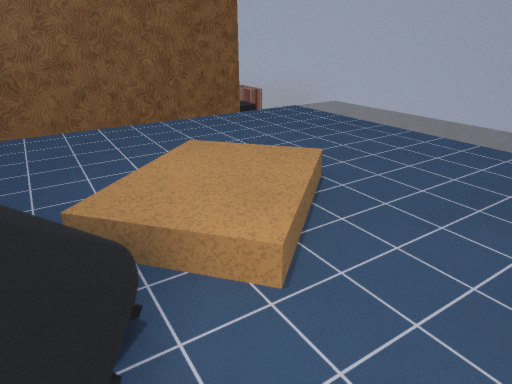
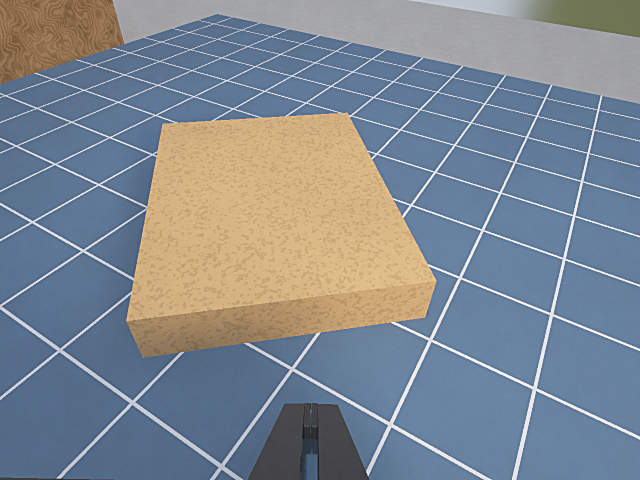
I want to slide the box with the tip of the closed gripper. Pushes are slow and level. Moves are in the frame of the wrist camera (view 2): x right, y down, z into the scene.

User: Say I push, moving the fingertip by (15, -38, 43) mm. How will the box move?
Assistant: It slides, and turns counterclockwise by about 10° (seen from above).

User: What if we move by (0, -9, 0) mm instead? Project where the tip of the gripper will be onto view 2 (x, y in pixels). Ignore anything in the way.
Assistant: (311, 381)
